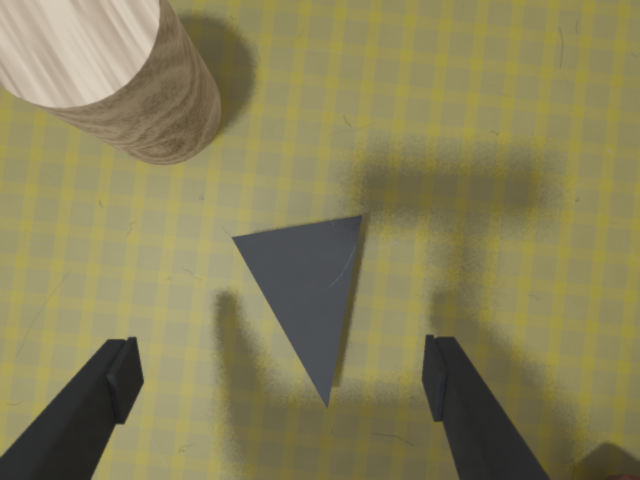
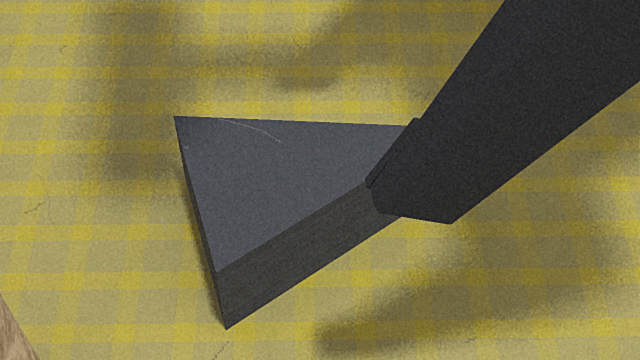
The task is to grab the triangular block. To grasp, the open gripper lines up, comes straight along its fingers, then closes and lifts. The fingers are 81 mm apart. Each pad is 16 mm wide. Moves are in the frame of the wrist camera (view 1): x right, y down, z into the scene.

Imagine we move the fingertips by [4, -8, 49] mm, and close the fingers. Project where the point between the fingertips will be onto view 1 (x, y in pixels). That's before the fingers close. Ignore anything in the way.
[302, 307]

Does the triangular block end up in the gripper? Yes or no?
No

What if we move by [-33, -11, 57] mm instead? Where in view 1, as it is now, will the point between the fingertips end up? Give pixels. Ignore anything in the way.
[210, 298]

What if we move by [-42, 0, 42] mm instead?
[177, 331]

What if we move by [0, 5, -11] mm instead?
[279, 386]

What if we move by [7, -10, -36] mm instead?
[300, 350]

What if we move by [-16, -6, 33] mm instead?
[242, 318]

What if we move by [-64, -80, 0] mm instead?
[60, 81]

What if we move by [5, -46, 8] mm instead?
[299, 199]

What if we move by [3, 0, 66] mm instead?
[300, 321]
